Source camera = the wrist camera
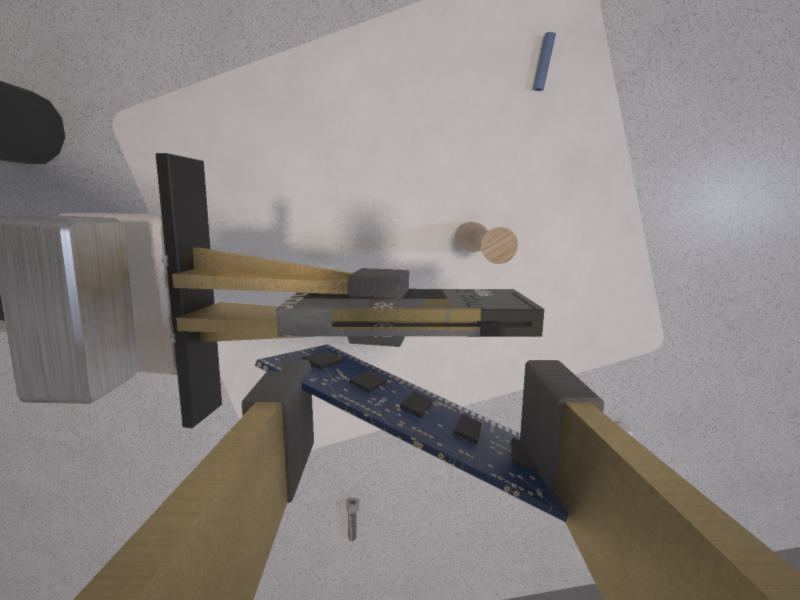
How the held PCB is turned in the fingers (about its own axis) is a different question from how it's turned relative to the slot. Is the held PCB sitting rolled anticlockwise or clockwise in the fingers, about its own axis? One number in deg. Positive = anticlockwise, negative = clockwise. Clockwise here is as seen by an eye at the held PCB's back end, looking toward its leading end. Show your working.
Across its leading end, its midline runs from [330, 348] to [542, 446]
Square in the fingers, that would run from [323, 387] to [551, 401]
So it's rolled about 22° clockwise
Answer: -22
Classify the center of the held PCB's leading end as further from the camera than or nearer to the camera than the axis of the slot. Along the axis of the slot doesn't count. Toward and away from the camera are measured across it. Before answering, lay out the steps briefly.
Leading end at [429, 394], slot at [431, 324]
Gap along the axis ≈ 28.4 mm
Pushed straight in, it lands at [423, 360]
Its miss has a component of 33.6 px further from the camera
Scale that way ≈ 2.63 px/mm
Offset = 33.6 / 2.63 = 12.8 mm
Answer: Further
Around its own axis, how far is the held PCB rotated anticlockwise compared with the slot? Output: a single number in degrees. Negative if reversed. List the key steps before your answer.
Across its leading end, its midline runs from [330, 348] to [542, 446]
Matched to the slot, that would run from [323, 384] to [551, 405]
So it's rolled about 20° clockwise
Answer: -20
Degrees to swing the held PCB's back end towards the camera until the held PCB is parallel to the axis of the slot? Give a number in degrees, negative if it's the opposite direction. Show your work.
Leading end at [429, 394]
30 mm back along its center line: [404, 422]
If it were straight, that would be at [439, 451]
The difference has a component of 32.1 px nearer to the camera
At about 4.03 px/mm, that's 32.1 / 4.03 = 8.0 mm
Its back end leans asin(8.0 / 30) = 15° that way, so its leading end points further from the camera
Answer: -15
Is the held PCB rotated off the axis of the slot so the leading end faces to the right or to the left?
Right
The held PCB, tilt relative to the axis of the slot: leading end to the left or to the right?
Right
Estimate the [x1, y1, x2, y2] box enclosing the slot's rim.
[333, 320, 529, 327]
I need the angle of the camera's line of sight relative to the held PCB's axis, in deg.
16°
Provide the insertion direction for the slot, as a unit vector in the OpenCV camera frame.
[0.00, -0.21, 0.98]
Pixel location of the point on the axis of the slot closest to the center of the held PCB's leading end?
[439, 350]
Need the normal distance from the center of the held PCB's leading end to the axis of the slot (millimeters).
14.0 mm
